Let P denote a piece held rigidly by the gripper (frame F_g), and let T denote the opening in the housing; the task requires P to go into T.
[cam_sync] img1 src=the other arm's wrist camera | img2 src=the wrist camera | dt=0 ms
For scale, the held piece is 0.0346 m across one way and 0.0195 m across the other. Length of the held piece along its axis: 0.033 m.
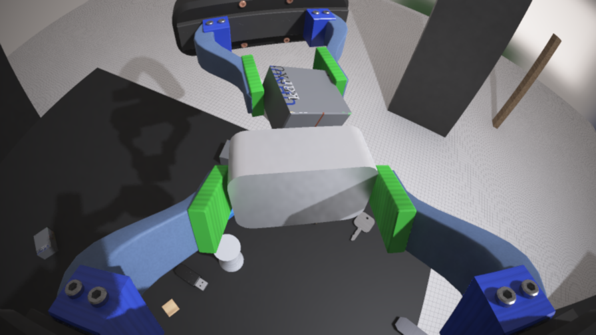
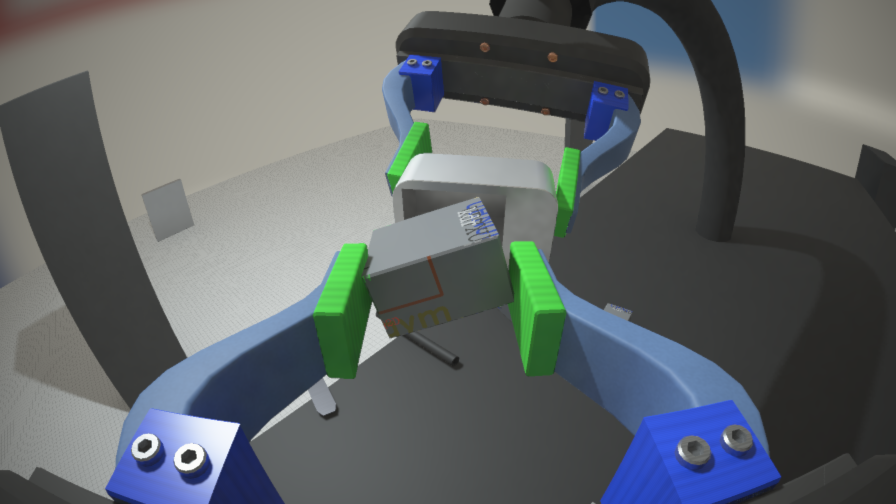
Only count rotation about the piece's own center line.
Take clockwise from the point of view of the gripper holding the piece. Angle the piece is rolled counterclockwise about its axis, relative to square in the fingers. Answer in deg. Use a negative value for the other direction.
17
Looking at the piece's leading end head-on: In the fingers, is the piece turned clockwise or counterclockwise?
clockwise
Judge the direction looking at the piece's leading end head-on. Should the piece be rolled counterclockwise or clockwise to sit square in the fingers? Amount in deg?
counterclockwise, 17°
